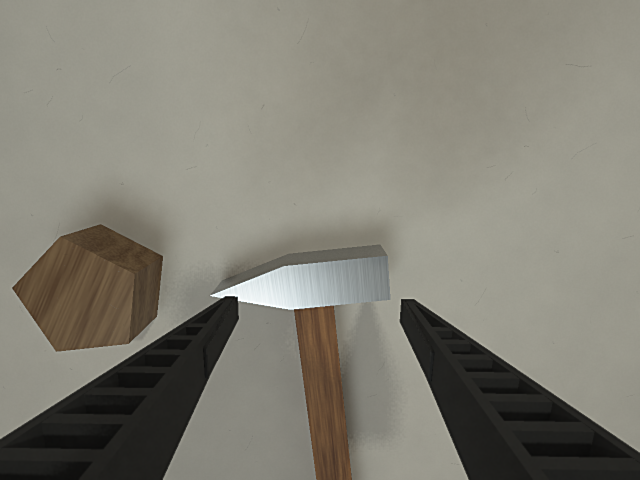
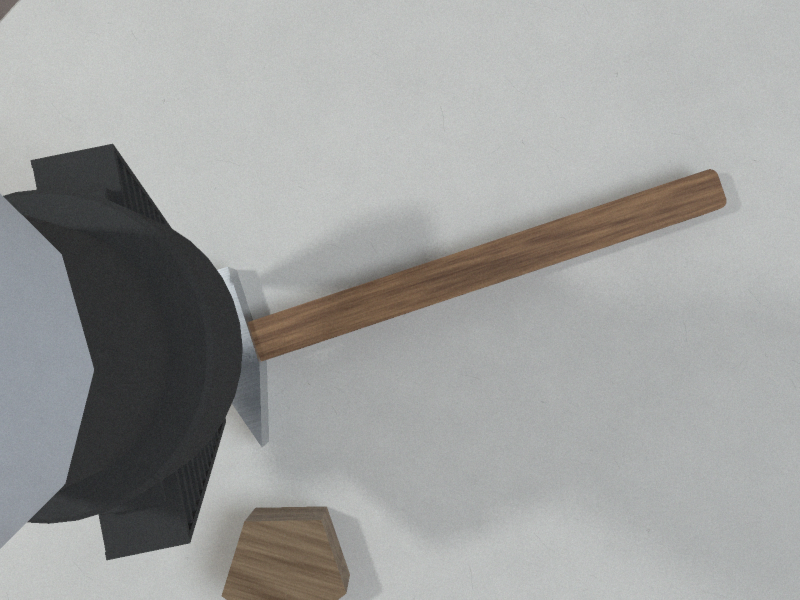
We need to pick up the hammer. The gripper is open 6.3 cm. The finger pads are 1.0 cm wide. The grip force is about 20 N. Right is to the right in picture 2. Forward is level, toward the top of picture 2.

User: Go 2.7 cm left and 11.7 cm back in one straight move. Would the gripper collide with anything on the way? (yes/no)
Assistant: no
